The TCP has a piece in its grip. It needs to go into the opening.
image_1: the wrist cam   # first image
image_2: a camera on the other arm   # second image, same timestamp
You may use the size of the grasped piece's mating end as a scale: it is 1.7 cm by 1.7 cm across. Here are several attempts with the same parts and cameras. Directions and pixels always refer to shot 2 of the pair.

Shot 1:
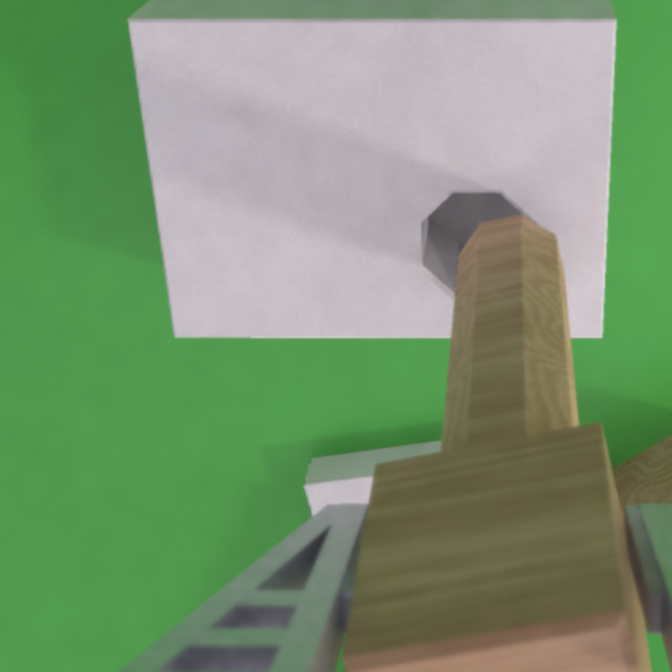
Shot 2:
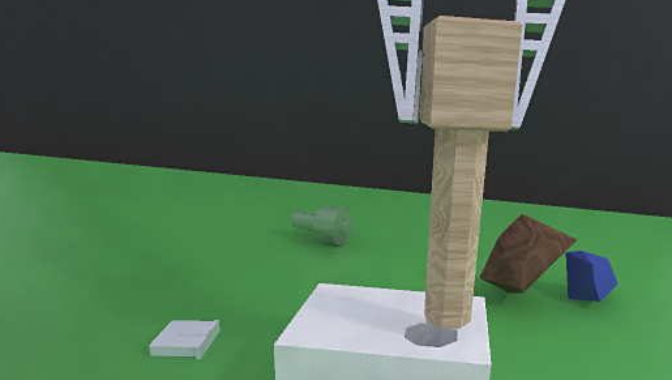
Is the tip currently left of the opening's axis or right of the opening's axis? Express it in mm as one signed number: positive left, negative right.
-6

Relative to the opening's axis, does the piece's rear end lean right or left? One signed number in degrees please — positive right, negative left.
0
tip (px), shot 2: [447, 317]
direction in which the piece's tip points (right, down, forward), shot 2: [-0.05, 0.94, 0.34]

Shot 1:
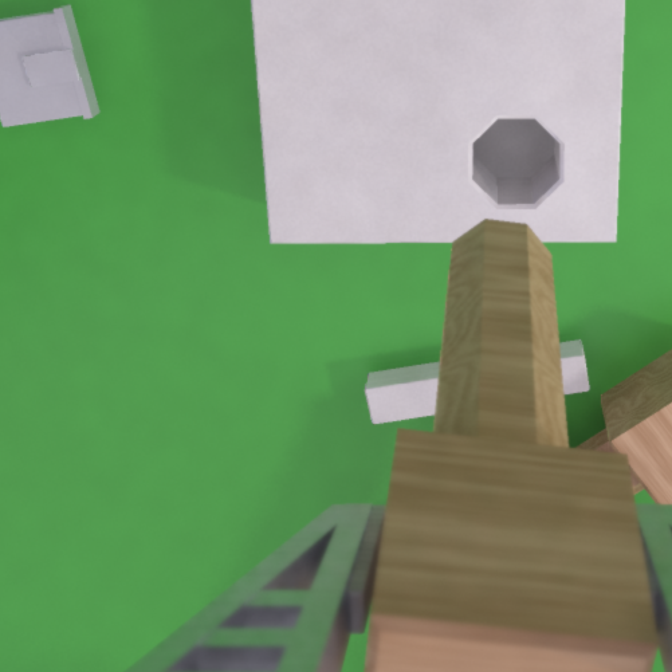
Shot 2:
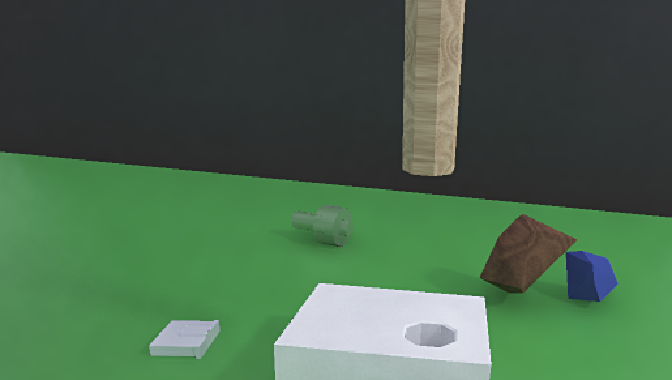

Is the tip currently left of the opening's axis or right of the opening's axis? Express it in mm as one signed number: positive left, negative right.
5

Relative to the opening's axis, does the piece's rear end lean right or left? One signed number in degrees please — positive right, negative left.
-1
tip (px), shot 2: [428, 169]
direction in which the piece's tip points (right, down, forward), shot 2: [-0.03, 0.91, 0.42]

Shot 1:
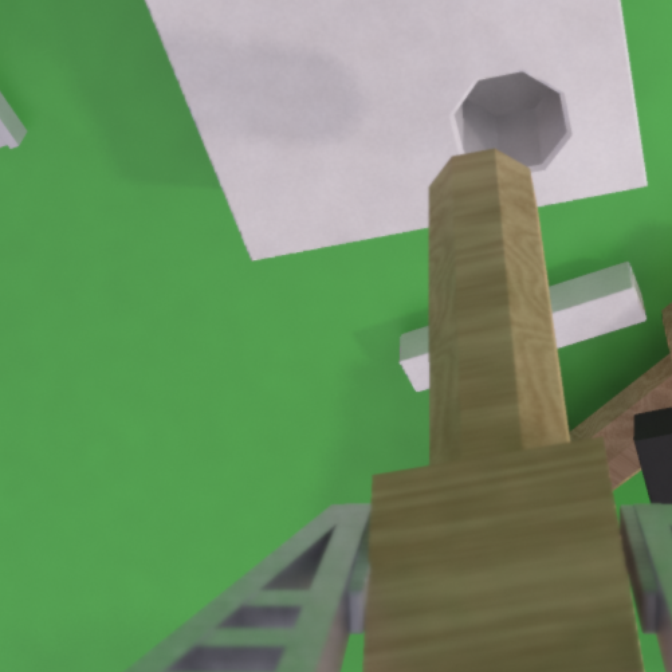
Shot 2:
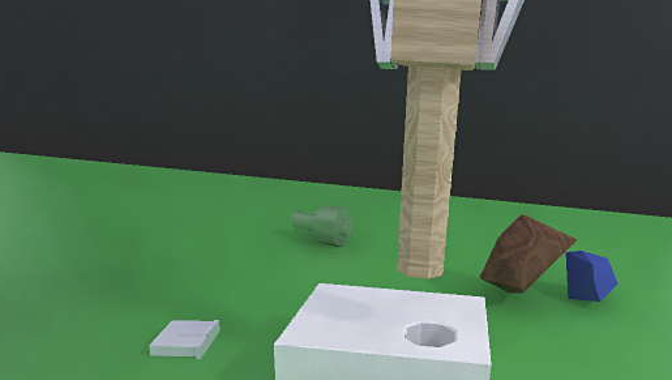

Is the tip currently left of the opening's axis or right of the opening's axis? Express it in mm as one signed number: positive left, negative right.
5

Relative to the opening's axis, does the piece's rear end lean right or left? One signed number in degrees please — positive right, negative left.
1
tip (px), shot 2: [420, 269]
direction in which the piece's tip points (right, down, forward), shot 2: [-0.07, 0.94, 0.34]

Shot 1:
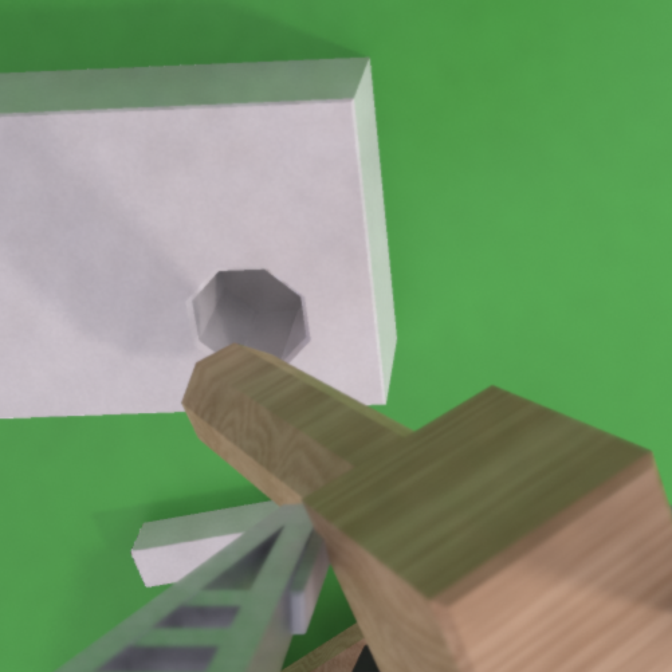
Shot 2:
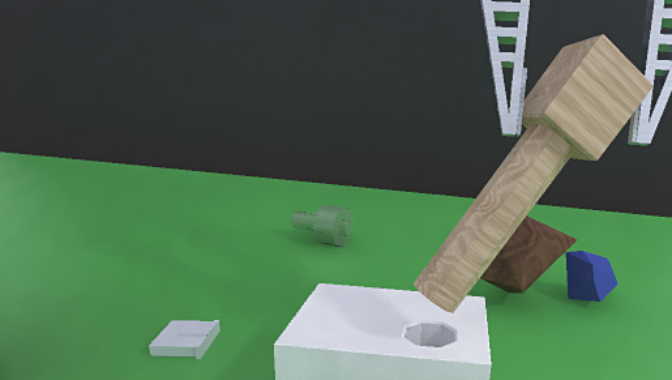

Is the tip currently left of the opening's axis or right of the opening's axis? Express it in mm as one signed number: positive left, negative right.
0

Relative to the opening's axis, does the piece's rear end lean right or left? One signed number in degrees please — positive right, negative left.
32
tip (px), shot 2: [433, 298]
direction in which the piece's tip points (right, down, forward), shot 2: [-0.59, 0.80, 0.10]

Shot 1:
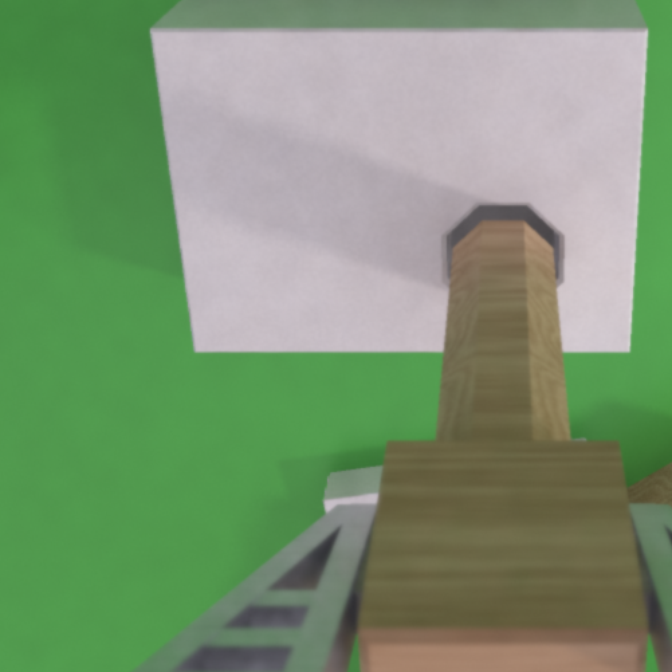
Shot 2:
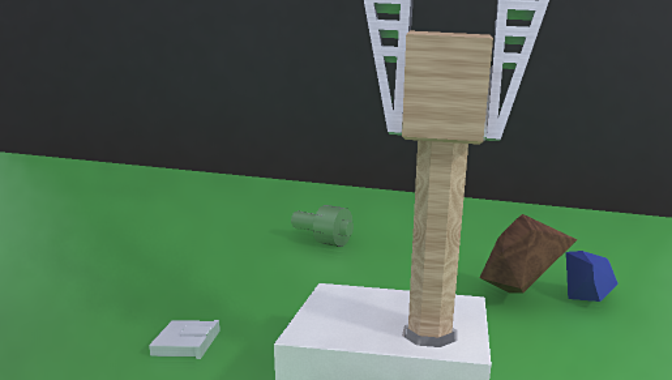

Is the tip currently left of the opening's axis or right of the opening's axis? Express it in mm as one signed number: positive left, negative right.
0

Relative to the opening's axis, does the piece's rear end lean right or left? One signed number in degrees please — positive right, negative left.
0
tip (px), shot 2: [430, 326]
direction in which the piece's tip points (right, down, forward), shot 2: [-0.05, 0.94, 0.33]

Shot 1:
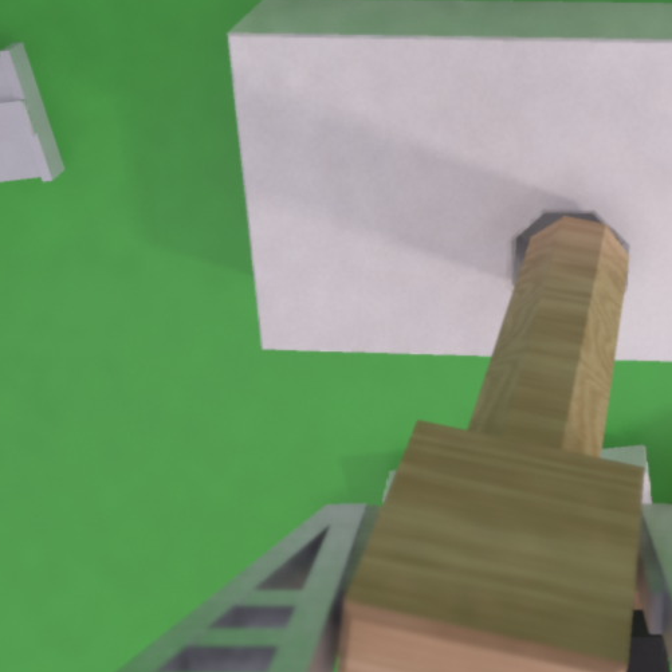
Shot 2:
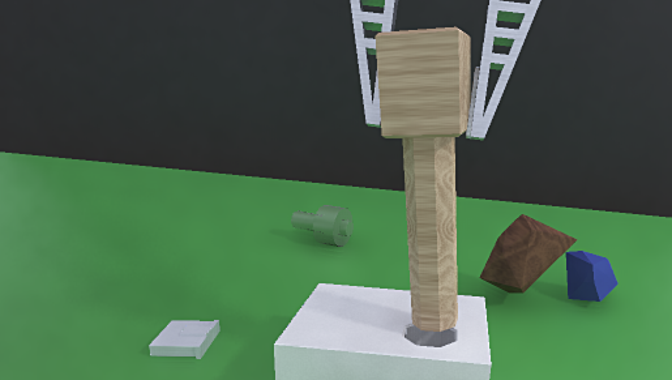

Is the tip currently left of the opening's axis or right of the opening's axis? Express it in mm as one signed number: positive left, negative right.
-2

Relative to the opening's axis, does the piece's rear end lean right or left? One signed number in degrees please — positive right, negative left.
-6
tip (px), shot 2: [435, 321]
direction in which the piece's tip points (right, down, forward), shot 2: [0.04, 0.94, 0.33]
